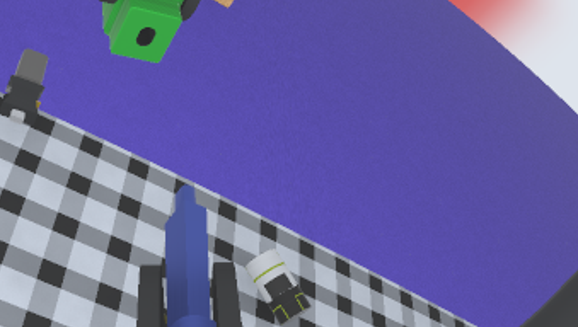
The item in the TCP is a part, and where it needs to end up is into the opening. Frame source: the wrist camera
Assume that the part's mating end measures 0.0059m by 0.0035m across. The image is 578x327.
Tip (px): [184, 193]
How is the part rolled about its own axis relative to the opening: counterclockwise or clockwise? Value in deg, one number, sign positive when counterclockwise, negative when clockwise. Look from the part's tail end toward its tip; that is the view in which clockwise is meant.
-7
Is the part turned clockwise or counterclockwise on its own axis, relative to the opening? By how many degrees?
7° clockwise
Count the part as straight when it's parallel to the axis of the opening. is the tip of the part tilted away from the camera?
yes
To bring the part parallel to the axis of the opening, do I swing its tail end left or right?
Right
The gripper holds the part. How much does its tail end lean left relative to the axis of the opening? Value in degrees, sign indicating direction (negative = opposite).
5
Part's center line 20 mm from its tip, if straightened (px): [197, 270]
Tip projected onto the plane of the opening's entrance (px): [159, 39]
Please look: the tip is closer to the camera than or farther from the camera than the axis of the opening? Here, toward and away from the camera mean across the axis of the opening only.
Farther
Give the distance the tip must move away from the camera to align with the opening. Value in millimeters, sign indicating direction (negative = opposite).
-1.6
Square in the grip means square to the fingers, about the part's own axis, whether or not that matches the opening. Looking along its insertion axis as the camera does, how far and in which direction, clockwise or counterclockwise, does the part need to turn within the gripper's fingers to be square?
It needs to turn 31° counterclockwise in the fingers.
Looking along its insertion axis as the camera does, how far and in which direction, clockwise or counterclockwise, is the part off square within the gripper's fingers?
It's 31° clockwise off square in the fingers.
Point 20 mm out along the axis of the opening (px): [152, 86]
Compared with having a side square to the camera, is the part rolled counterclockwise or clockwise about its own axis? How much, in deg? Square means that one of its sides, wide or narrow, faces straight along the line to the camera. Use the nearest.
31° clockwise
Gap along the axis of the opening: 53.4 mm
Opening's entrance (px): [145, 36]
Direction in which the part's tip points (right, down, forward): [-0.03, -0.77, 0.64]
